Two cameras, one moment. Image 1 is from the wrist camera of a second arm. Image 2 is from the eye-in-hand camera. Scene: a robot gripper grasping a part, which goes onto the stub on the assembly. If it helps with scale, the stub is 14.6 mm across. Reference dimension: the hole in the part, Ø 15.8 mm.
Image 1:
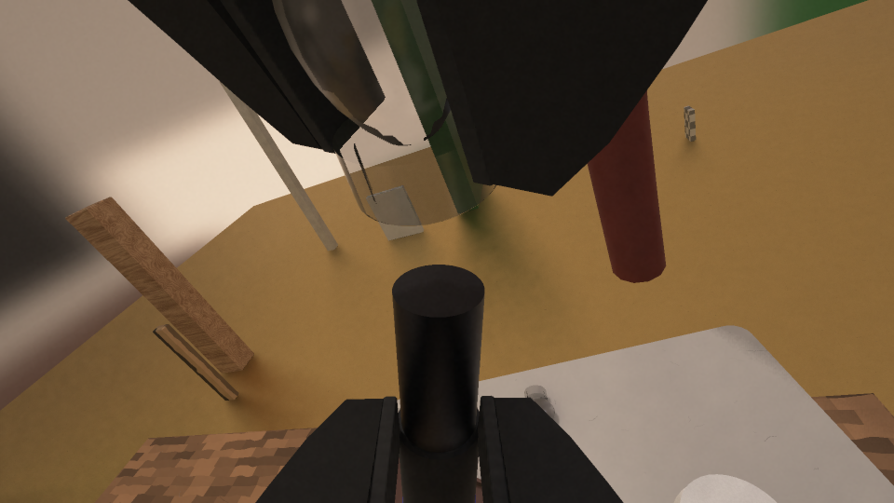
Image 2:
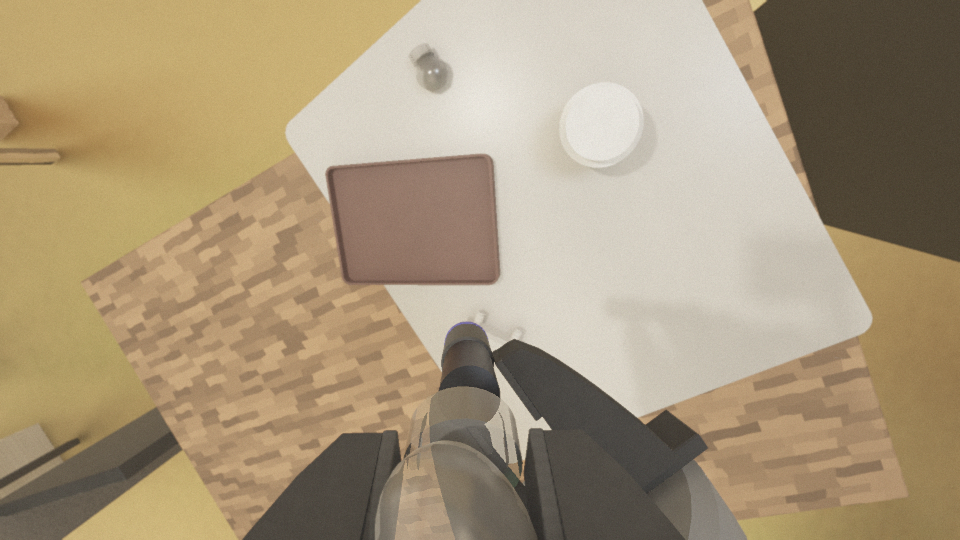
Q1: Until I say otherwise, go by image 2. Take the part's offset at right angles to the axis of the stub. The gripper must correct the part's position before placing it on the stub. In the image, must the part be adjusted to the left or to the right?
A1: To the right
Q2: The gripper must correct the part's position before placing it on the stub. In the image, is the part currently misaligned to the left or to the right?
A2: To the left
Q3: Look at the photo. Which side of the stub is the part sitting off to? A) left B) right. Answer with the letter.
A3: A
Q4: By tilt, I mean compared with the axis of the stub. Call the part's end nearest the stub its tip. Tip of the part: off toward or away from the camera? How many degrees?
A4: Toward, 19°
